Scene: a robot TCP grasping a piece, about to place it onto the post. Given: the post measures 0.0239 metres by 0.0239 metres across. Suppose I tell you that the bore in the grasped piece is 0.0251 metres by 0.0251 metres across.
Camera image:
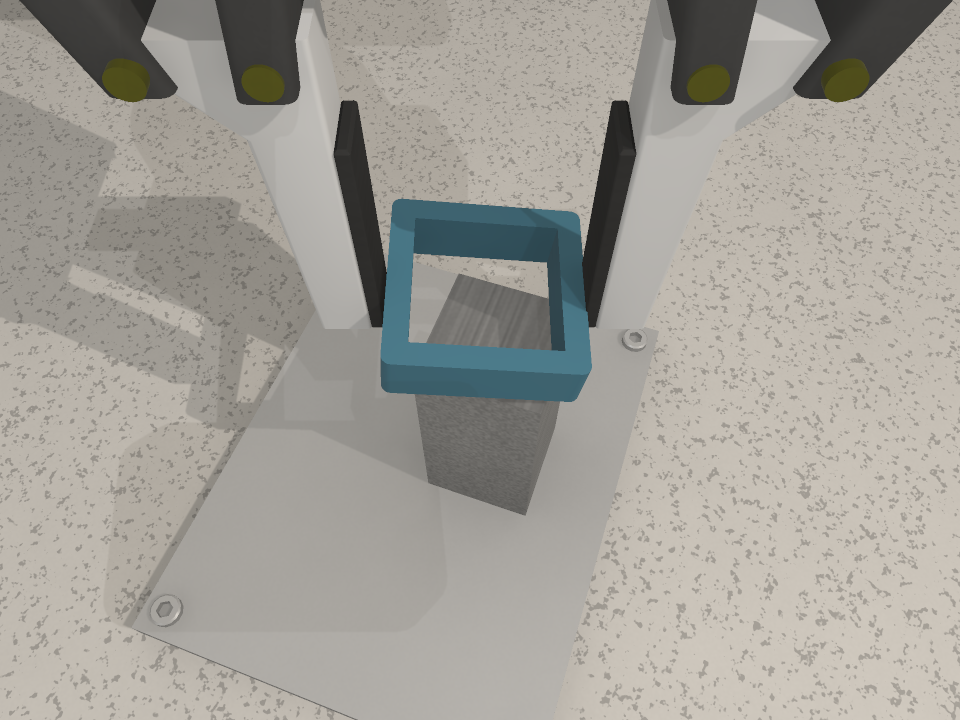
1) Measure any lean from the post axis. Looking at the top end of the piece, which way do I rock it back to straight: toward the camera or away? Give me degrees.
Away from the camera, 2.2°
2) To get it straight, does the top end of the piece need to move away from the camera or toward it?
Away
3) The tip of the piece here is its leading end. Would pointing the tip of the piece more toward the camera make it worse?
No
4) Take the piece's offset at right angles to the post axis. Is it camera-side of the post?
No.
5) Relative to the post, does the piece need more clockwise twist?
Yes.
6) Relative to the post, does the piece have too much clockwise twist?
No.
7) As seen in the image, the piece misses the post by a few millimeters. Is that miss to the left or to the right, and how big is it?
To the left, 3.1 mm
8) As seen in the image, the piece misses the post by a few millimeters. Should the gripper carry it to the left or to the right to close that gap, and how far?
To the right, 3.1 mm
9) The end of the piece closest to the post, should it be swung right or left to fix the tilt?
It should be swung right.
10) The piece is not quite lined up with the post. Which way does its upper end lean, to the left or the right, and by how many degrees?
To the right, 6.3°
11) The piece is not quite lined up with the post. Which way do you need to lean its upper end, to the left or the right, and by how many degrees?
To the left, 6.3°
